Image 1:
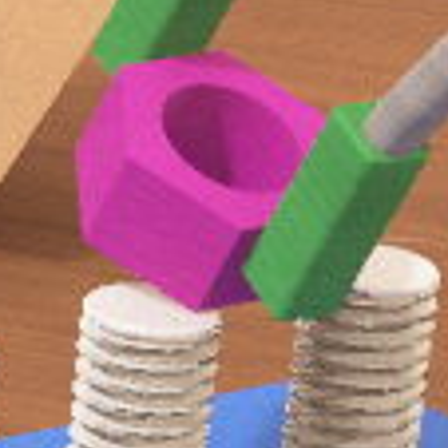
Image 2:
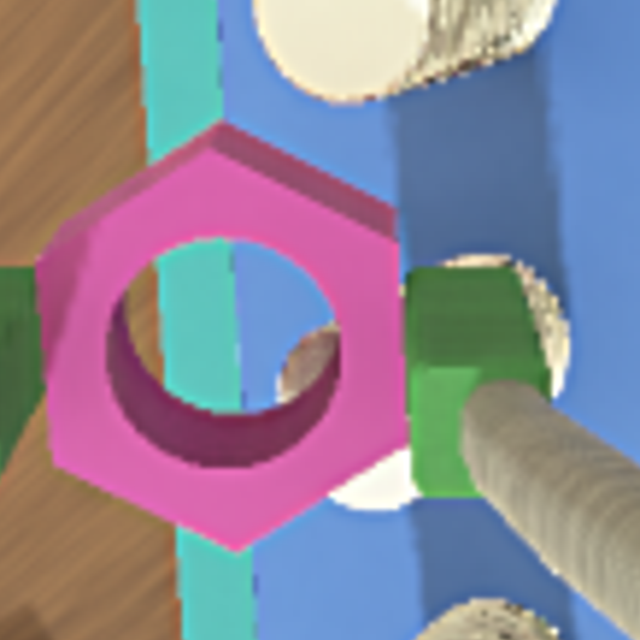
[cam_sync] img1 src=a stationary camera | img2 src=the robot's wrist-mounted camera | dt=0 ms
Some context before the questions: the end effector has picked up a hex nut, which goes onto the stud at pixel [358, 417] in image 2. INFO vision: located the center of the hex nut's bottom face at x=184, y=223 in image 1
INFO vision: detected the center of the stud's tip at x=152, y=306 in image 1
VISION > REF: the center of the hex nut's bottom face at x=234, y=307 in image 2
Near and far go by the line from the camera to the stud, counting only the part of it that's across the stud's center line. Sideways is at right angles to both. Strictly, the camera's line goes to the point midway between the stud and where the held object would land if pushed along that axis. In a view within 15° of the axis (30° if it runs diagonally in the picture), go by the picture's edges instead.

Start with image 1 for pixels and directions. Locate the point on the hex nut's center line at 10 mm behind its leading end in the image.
x=219, y=160
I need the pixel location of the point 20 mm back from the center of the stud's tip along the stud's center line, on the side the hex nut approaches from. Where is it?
x=171, y=135
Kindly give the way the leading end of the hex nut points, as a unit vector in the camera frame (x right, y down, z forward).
[-0.32, 0.68, 0.66]
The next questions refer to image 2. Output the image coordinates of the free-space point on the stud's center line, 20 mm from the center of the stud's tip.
x=228, y=497
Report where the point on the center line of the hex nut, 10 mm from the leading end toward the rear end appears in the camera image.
x=226, y=341
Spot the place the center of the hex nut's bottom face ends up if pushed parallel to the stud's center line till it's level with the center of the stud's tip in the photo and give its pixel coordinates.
x=272, y=290
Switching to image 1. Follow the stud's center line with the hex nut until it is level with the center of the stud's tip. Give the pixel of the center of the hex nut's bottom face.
x=179, y=272
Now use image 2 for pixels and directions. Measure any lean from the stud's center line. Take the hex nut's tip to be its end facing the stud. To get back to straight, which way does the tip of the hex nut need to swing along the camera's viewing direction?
Toward the camera
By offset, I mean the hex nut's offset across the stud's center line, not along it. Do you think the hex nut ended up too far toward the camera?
No
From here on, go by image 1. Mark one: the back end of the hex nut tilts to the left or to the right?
right
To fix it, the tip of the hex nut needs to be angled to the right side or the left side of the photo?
It needs to be angled to the right side.
